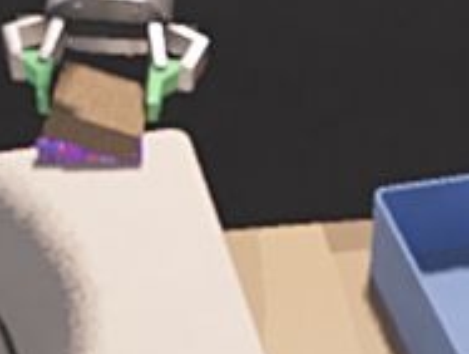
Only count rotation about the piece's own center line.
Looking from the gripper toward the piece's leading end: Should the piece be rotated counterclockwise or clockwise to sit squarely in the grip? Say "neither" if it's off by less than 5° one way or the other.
clockwise
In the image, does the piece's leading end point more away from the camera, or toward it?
toward
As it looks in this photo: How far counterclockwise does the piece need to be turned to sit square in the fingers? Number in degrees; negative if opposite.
15
